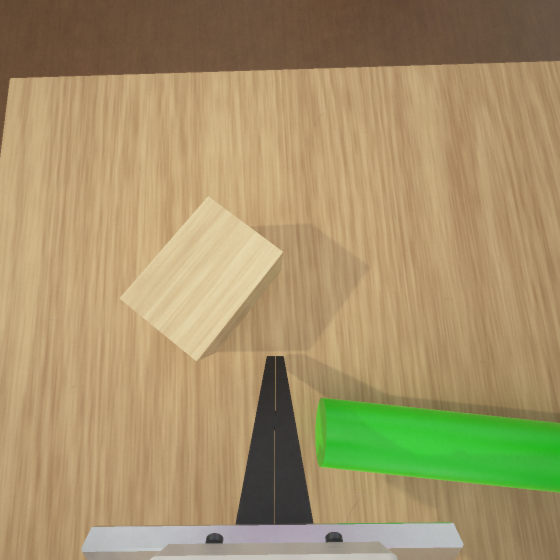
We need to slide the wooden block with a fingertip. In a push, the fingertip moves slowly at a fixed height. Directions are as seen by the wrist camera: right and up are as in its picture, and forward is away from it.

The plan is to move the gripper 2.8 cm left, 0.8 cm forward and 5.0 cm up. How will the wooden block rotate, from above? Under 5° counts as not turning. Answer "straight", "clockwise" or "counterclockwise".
counterclockwise
